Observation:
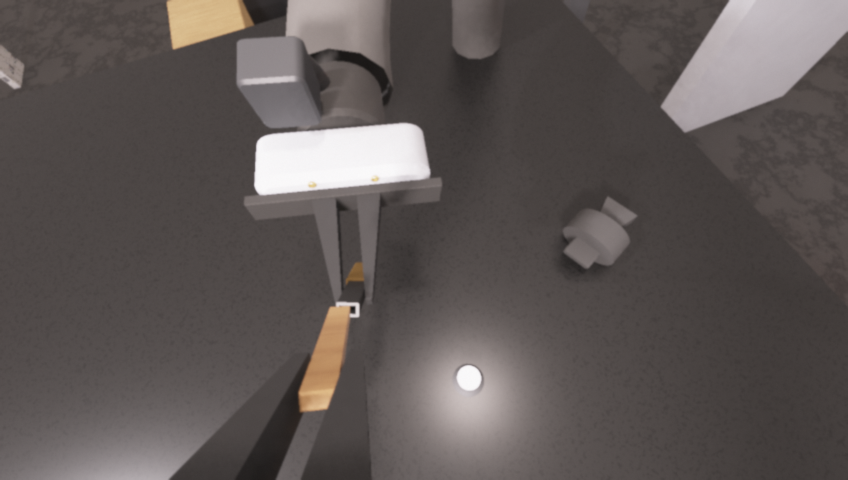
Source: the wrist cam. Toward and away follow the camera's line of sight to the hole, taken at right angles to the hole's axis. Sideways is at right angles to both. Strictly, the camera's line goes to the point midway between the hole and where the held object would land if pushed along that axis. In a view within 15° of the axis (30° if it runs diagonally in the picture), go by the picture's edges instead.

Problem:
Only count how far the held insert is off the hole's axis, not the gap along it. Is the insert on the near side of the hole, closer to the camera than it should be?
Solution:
Yes

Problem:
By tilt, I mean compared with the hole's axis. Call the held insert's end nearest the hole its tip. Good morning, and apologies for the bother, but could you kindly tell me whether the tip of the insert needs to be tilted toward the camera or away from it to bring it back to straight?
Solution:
Toward

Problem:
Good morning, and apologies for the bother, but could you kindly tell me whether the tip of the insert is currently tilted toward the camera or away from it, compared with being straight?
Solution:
Away

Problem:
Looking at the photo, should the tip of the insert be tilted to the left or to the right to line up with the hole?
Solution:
To the right.

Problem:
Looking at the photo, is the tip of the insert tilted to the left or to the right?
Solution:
To the left.

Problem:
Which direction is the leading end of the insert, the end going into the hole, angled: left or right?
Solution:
left
